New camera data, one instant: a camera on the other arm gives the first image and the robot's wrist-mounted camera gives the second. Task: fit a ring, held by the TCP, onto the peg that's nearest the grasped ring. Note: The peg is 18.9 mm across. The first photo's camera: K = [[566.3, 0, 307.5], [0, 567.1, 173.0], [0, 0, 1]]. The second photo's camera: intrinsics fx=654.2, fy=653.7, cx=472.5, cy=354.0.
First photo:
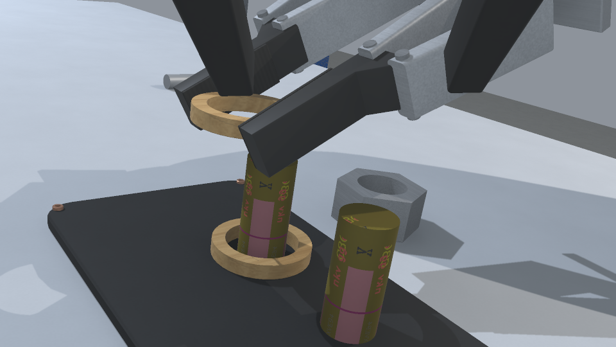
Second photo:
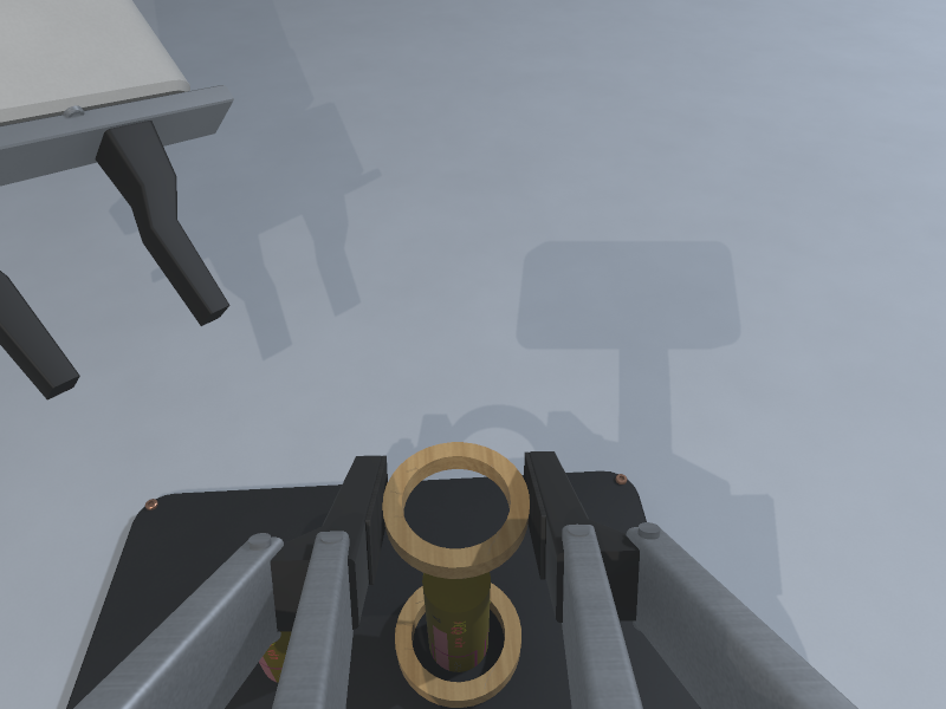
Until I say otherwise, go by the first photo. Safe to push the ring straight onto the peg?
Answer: No. Move the ring 10.6 mm right and 6.5 mm farther from the camera. Then guide it straight on.
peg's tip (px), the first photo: (272, 158)
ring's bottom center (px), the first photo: (247, 122)
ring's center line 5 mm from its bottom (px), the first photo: (248, 109)
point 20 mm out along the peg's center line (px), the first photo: (279, 105)
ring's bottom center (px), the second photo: (456, 512)
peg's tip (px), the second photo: (456, 579)
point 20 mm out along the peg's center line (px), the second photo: (455, 541)
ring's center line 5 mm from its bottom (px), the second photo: (456, 501)
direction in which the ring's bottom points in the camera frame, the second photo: [0.00, 0.73, 0.69]
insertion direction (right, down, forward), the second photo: [0.00, 0.73, 0.69]
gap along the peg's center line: 14.1 mm
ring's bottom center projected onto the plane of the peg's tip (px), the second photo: (457, 539)
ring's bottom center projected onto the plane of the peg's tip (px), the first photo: (243, 160)
